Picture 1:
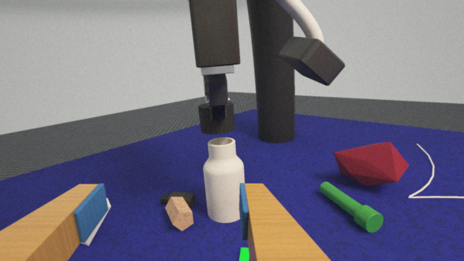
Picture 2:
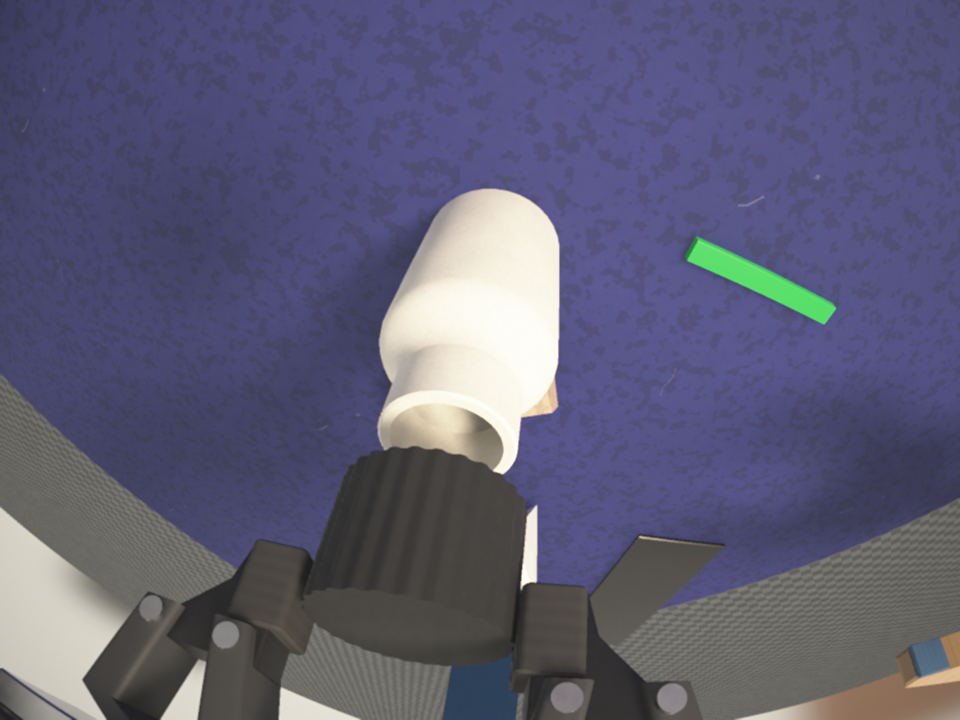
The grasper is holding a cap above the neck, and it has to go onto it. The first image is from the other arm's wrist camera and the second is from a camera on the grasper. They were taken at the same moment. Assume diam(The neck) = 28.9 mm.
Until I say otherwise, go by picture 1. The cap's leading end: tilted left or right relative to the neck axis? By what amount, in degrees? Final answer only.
Right, 1 deg

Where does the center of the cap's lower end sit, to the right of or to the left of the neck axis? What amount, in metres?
Left, 0.003 m

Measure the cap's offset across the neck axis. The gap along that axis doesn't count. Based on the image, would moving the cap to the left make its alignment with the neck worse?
Yes
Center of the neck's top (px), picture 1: [221, 141]
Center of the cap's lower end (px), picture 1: [217, 129]
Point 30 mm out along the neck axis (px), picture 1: [219, 113]
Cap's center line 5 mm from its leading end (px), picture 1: [217, 124]
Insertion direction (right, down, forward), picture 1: [0.07, 0.96, 0.27]
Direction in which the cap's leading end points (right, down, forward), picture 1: [0.08, 0.96, 0.28]
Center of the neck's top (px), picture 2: [445, 445]
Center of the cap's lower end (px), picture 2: [433, 506]
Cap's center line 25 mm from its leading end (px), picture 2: [406, 628]
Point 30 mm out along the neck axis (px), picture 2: [414, 577]
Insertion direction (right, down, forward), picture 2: [0.13, -0.63, 0.76]
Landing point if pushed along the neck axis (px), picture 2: [445, 453]
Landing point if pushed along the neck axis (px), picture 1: [219, 141]
